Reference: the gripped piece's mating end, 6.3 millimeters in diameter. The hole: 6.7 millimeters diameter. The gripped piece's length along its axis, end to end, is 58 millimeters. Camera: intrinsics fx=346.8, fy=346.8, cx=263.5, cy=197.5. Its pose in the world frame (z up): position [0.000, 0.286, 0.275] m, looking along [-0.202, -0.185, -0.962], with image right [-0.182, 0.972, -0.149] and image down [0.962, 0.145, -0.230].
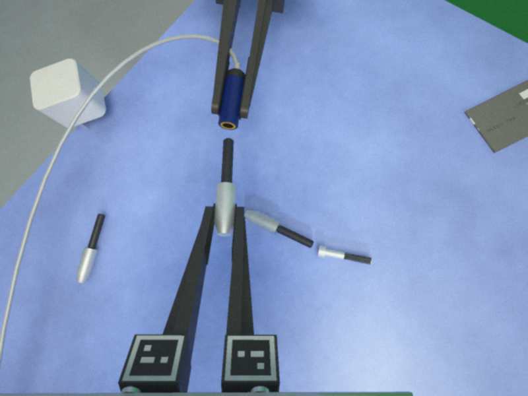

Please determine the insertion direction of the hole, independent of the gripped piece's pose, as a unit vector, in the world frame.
[-1.00, -0.07, -0.04]
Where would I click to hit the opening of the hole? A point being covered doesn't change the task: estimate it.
[228, 125]
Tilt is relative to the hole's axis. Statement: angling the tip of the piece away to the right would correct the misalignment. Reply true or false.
true
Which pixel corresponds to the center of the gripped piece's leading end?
[228, 139]
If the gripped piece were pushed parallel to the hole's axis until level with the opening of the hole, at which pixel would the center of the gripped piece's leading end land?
[230, 125]
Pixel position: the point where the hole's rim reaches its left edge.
[222, 124]
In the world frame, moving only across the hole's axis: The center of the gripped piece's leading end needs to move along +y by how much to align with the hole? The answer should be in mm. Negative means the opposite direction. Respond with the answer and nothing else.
-2
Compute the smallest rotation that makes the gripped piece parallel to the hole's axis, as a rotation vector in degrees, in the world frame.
[0, 6, -7]
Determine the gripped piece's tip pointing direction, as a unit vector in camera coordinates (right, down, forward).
[0.01, -0.93, 0.36]
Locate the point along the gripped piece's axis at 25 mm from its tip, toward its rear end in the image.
[226, 178]
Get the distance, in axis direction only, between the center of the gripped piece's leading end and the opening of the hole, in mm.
10
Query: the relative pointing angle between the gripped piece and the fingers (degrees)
37
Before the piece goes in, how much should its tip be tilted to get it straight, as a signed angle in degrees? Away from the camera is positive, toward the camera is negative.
-8°
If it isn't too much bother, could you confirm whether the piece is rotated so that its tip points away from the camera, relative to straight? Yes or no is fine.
Yes
